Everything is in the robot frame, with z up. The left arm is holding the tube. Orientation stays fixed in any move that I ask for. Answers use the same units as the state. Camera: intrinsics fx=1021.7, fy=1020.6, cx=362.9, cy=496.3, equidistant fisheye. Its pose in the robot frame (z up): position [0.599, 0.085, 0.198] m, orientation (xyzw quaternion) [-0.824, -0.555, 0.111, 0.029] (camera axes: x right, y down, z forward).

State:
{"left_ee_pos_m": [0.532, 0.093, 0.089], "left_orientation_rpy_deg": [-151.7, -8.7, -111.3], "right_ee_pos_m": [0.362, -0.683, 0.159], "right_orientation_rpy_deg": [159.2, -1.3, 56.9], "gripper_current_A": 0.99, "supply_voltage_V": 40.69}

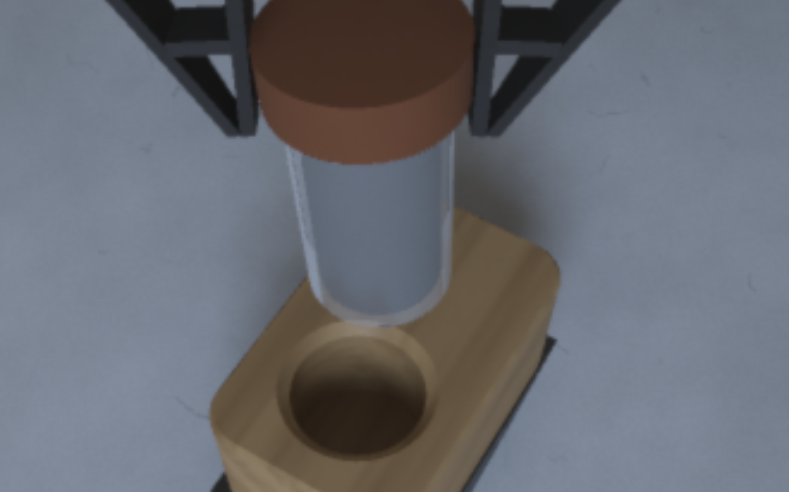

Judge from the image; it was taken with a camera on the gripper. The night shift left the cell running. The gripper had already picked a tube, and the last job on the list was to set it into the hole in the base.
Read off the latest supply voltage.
40.69 V
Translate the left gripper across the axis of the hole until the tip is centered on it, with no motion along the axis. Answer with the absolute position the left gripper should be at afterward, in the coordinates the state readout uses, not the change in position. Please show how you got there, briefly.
Now at [0.532, 0.093, 0.089]
Move by [0.007, -0.006, 0.003]
x: 0.532 + 0.007 = 0.539
y: 0.093 - 0.006 = 0.087
z: 0.089 + 0.003 = 0.092
Answer: [0.539, 0.087, 0.092]
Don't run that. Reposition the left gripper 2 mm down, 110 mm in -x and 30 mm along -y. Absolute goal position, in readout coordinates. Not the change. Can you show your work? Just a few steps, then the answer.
Now at [0.532, 0.093, 0.089]
Move by [-0.110, -0.030, -0.002]
x: 0.532 - 0.110 = 0.422
y: 0.093 - 0.030 = 0.063
z: 0.089 - 0.002 = 0.087
Answer: [0.422, 0.063, 0.087]
